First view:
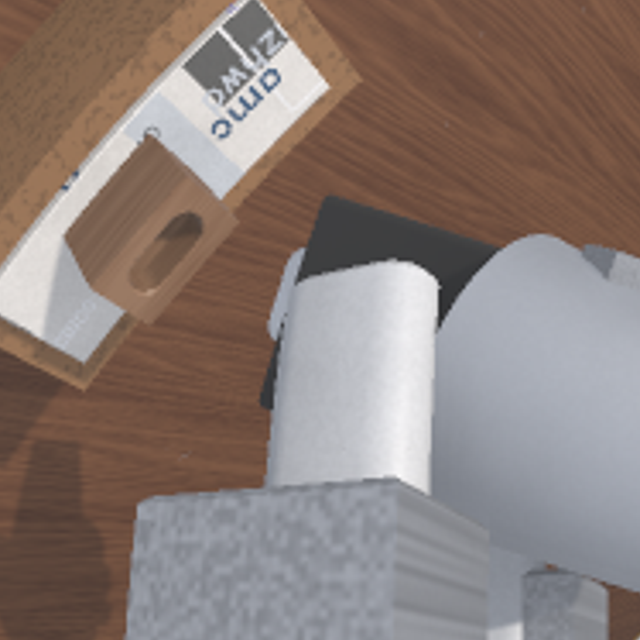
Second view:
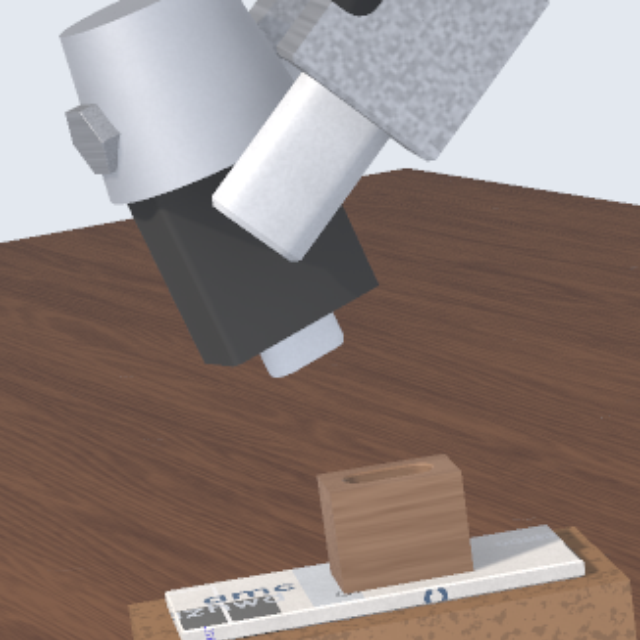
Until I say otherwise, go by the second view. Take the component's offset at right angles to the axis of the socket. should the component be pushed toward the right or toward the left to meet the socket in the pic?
toward the right
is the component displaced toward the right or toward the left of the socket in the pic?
toward the left
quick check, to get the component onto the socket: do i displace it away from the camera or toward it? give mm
toward the camera, 7 mm
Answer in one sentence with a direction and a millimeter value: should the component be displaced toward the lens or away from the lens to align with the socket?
It should be displaced 7 mm toward the lens.
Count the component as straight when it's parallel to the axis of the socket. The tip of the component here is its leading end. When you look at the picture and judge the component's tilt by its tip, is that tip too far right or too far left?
The tip is too far right.
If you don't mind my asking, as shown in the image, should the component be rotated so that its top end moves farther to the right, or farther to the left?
Its top end should move 17° farther to the right.
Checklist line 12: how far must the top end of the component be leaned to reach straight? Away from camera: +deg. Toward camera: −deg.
3°
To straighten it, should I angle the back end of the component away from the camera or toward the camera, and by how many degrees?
Away from the camera, 3 degrees
